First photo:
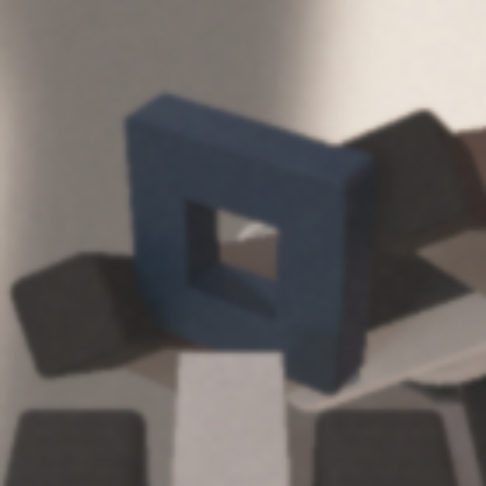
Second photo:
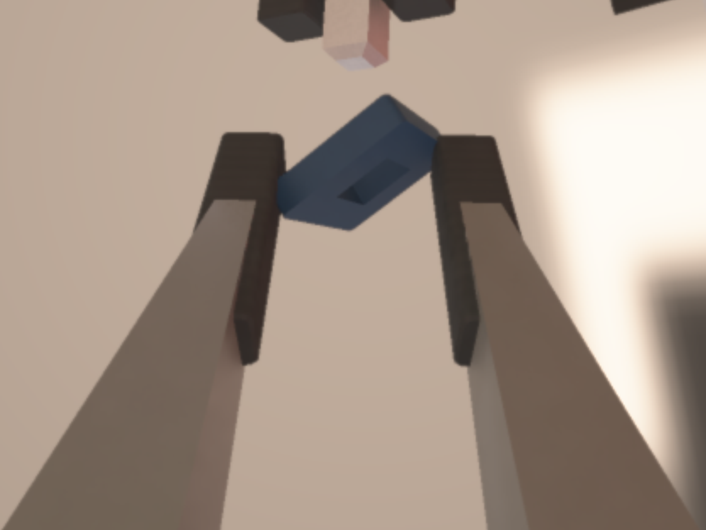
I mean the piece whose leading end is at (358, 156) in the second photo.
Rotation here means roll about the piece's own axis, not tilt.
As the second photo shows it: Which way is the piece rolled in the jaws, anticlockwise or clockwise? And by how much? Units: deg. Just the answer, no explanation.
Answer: 30° anticlockwise
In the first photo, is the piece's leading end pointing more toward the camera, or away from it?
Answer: toward
